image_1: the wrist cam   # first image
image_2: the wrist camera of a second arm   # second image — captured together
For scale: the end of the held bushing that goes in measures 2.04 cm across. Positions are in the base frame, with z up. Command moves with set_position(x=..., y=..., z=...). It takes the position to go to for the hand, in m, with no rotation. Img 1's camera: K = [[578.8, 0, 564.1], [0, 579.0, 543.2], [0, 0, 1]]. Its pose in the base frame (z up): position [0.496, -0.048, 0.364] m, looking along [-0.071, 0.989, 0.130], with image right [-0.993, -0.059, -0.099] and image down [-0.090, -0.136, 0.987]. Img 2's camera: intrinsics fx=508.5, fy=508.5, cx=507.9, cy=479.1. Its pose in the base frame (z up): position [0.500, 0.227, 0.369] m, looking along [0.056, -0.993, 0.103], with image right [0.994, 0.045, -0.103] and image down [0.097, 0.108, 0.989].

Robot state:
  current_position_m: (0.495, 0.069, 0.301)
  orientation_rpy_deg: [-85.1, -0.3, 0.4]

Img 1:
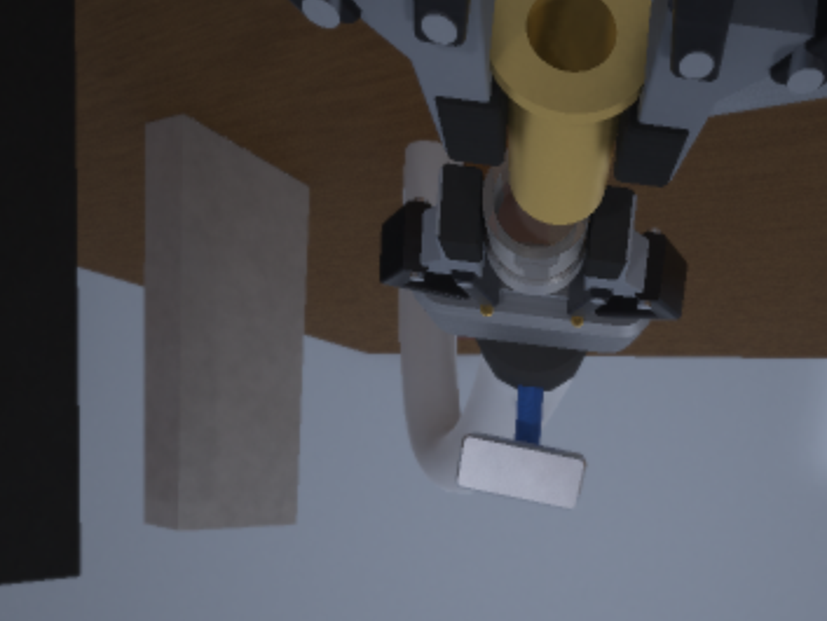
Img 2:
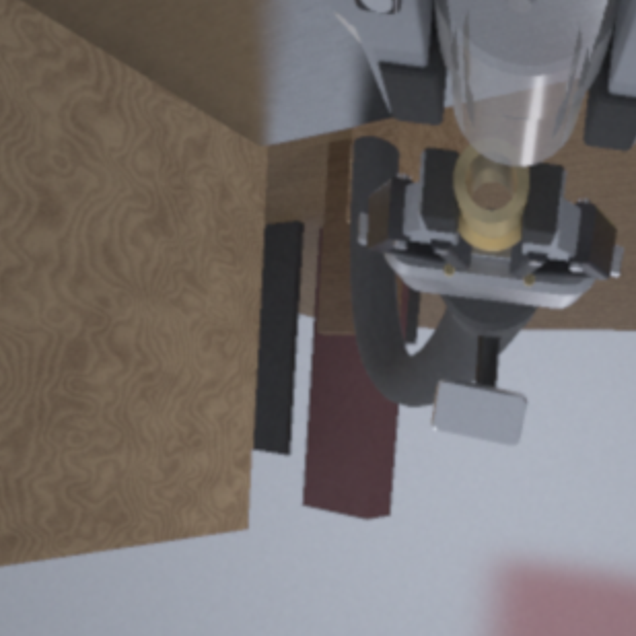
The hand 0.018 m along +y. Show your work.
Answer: Now at (0.495, 0.069, 0.301)
Move by (0.000, 0.018, 0.000)
x: 0.495 + 0.000 = 0.495
y: 0.069 + 0.018 = 0.087
z: 0.301 + 0.000 = 0.301
Final answer: set_position(x=0.495, y=0.087, z=0.301)
